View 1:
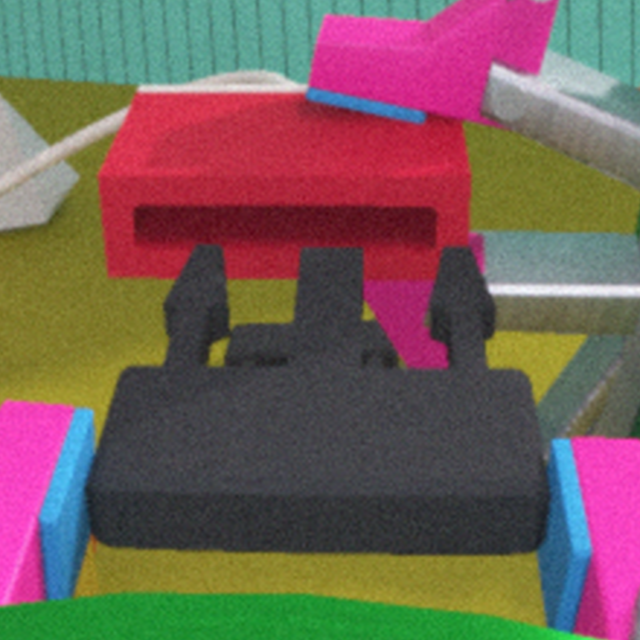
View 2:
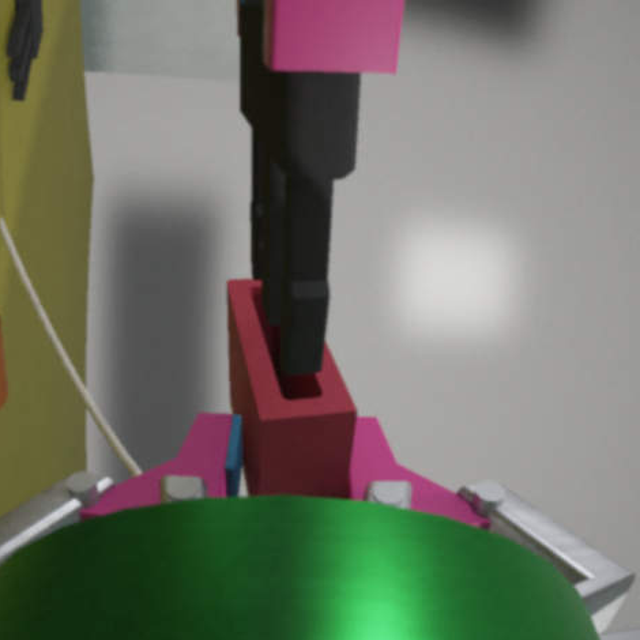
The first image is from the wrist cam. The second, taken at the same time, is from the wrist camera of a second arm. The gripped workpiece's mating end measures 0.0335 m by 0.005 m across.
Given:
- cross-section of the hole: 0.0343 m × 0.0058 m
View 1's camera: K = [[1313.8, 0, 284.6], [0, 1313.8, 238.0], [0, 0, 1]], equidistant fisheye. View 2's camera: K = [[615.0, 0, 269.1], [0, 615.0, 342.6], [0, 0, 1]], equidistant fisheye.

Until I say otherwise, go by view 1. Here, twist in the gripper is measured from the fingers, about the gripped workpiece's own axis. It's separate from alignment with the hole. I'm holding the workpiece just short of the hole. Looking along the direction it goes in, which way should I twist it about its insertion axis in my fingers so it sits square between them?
Clockwise

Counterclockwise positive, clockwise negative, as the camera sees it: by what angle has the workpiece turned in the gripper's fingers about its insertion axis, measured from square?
4°

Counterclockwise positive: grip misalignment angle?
+4°

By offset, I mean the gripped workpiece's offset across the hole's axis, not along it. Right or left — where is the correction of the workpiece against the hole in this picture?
Left

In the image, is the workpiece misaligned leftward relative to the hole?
No
